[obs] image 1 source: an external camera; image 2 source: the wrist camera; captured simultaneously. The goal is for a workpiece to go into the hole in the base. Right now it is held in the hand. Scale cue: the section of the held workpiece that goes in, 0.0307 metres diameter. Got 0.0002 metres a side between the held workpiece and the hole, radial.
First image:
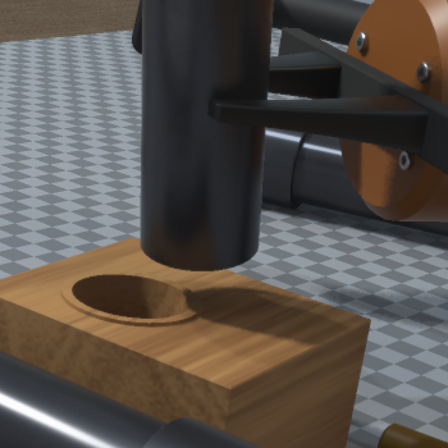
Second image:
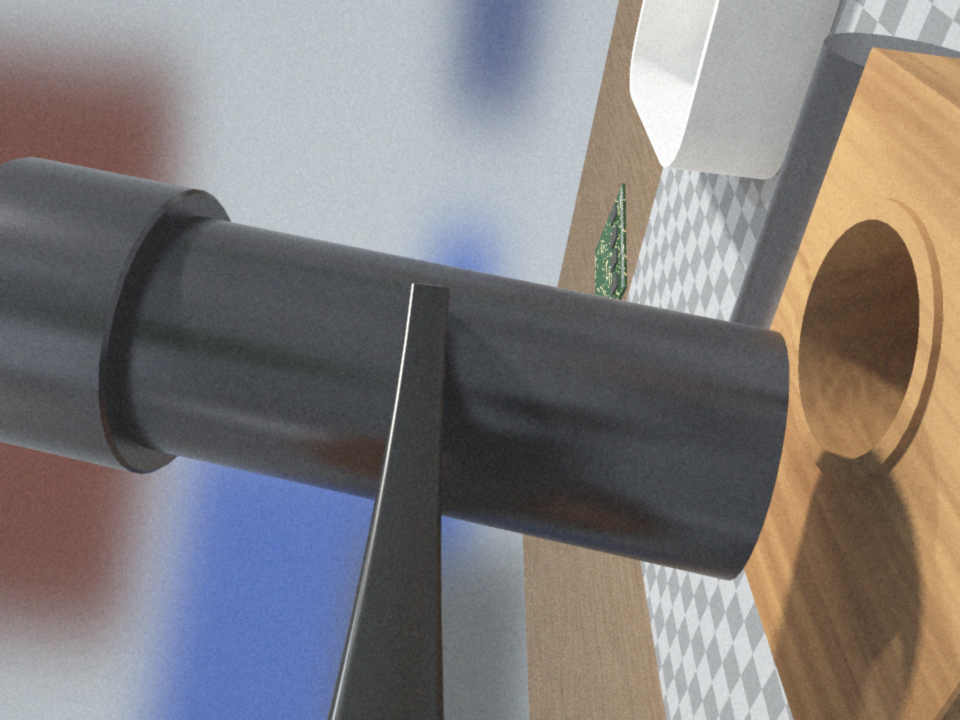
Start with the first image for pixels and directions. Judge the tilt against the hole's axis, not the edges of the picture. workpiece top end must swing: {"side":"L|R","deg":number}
{"side":"R","deg":6}

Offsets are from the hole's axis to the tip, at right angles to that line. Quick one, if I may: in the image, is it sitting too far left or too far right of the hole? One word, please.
right

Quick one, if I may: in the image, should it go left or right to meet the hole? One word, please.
left

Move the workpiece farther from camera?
No

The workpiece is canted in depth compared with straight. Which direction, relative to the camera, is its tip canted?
Away from the camera

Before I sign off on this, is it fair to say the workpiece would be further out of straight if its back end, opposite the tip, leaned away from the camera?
No
